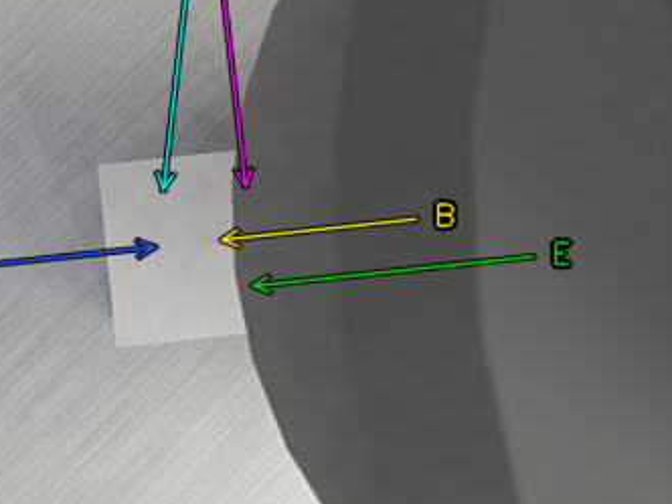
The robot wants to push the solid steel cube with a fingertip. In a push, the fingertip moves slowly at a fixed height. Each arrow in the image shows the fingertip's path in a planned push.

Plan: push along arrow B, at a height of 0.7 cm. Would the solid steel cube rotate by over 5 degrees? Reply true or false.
false
